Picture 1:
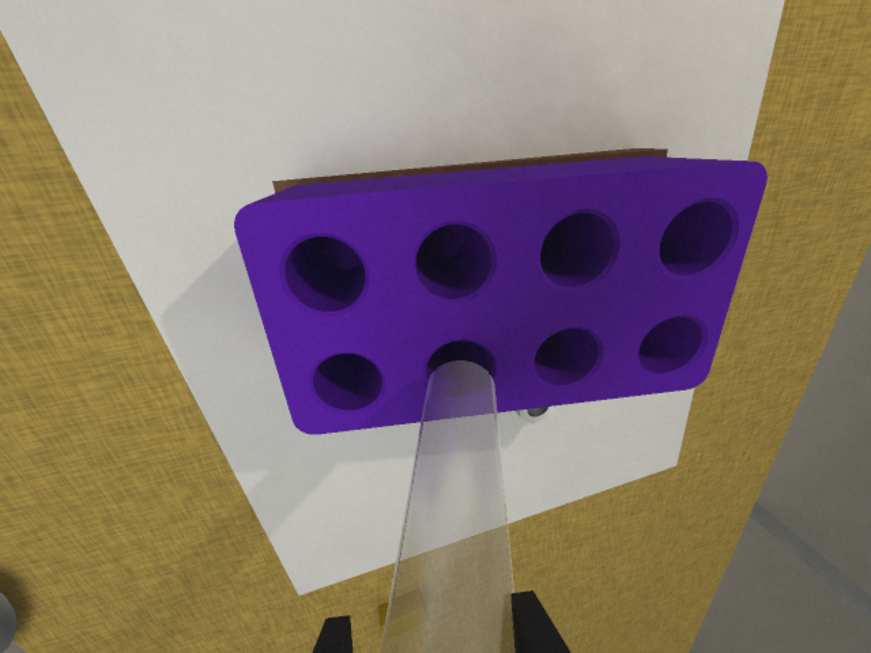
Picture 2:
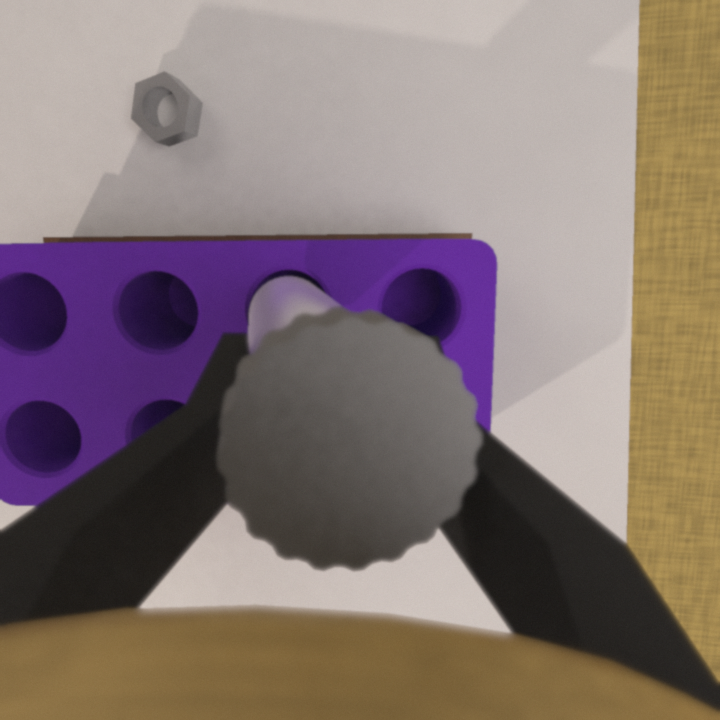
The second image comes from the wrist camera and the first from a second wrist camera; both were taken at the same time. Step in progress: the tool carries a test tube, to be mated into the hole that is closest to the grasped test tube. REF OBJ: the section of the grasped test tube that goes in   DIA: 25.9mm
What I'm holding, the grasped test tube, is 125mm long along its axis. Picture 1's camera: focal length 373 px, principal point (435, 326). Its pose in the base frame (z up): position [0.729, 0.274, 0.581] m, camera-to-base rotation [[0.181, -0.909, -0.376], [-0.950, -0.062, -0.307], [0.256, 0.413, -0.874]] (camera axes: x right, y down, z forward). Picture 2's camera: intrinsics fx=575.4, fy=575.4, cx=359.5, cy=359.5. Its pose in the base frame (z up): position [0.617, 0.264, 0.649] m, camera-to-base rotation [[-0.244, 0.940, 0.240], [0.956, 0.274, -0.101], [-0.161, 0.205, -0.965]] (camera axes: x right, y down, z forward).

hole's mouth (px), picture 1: (459, 372)
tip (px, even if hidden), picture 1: (461, 387)
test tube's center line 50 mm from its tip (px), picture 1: (456, 498)
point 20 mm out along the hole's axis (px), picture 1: (468, 401)
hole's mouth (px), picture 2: (289, 310)
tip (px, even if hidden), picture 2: (289, 315)
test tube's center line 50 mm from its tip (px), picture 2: (302, 342)
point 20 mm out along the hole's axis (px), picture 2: (281, 317)
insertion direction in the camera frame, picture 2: [0.00, -0.21, 0.98]
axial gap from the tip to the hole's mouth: 11.5 mm
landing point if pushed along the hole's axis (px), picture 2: (293, 311)
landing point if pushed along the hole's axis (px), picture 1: (456, 371)
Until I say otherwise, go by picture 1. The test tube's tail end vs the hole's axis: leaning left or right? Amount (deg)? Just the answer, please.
left, 10°
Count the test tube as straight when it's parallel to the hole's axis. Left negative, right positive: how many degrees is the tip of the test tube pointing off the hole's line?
10°
